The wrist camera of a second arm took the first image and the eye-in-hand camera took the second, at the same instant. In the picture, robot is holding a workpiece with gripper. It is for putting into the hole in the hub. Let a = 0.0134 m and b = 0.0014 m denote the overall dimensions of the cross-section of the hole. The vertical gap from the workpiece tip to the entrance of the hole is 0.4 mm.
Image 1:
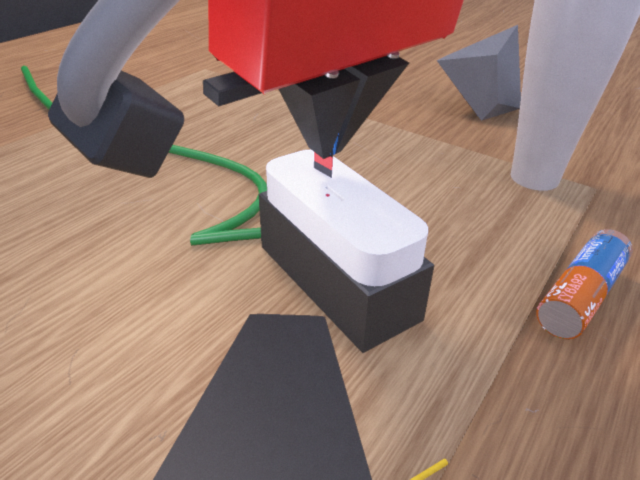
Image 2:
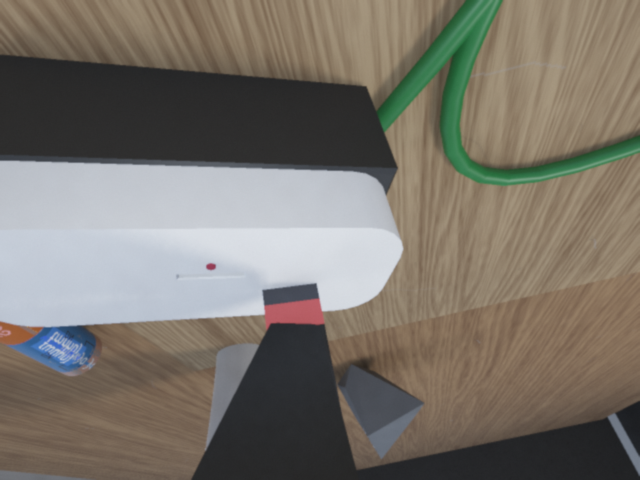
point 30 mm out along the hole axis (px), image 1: (337,130)
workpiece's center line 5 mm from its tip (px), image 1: (323,162)
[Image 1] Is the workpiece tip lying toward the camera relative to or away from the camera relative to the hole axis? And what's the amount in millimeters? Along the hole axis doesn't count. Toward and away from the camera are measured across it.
away, 16.7 mm
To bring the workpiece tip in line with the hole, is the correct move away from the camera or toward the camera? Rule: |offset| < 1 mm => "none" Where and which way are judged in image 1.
toward
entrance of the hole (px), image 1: (334,193)
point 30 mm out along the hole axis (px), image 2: (209,429)
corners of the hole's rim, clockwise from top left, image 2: (177,275), (244,273), (244,276), (178,279)
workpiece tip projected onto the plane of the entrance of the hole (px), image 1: (322,173)
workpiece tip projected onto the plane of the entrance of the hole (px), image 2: (289,285)
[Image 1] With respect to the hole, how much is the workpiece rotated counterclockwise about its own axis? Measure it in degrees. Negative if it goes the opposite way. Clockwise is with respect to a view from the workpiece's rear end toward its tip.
6
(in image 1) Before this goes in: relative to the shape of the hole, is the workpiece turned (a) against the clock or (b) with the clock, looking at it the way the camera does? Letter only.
a
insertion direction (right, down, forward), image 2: [-0.16, -0.80, 0.58]
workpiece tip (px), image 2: (289,286)
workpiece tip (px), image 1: (322,172)
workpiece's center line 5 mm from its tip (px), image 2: (292,306)
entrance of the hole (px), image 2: (211,276)
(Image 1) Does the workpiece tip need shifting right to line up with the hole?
yes
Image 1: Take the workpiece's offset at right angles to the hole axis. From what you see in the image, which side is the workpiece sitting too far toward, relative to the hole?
The left
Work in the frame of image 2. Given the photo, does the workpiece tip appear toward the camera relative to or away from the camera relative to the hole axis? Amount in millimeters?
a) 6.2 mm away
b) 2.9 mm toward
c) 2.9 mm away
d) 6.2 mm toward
a
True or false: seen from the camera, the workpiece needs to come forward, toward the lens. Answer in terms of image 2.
True
